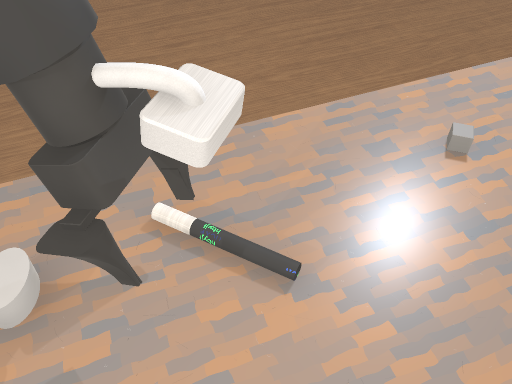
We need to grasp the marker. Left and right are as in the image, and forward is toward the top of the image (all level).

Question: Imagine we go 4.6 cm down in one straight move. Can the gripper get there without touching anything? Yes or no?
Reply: No
